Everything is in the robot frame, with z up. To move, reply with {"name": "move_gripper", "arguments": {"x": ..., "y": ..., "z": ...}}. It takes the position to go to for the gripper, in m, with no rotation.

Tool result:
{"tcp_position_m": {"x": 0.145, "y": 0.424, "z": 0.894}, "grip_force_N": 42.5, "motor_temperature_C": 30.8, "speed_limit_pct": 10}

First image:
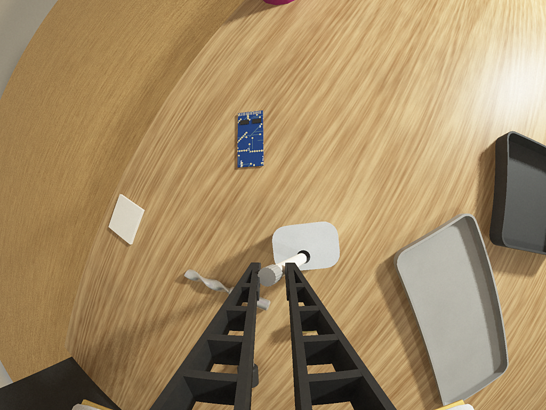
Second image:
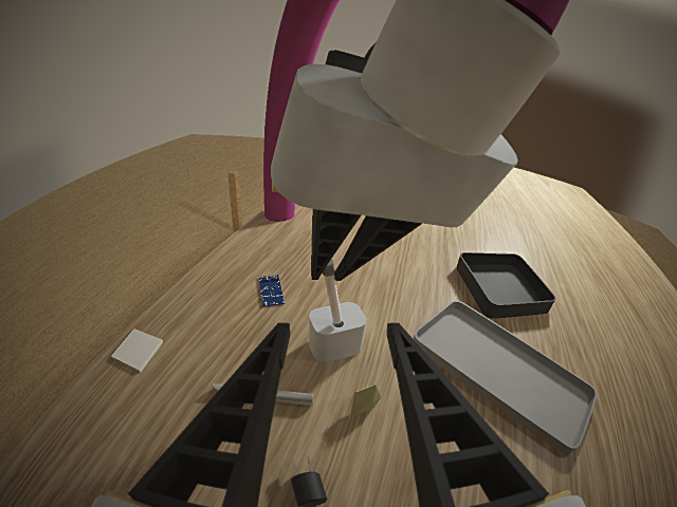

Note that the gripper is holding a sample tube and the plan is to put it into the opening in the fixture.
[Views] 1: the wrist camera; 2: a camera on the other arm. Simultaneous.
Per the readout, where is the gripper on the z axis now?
0.894 m
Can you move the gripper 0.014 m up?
{"name": "move_gripper", "arguments": {"x": 0.145, "y": 0.424, "z": 0.908}}
